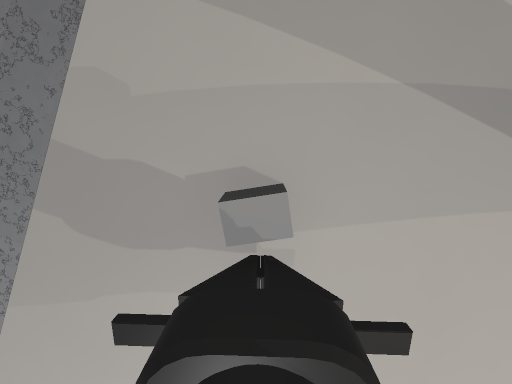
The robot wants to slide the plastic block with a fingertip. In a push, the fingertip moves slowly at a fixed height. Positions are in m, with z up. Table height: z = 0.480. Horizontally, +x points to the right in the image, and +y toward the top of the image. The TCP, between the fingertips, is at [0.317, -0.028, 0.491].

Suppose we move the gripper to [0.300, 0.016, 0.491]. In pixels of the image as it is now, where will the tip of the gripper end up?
[235, 201]

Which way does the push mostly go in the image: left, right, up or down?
up

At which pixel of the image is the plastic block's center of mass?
[256, 212]

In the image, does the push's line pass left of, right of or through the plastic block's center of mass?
Left of it

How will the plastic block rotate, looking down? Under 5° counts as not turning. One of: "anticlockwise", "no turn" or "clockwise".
clockwise
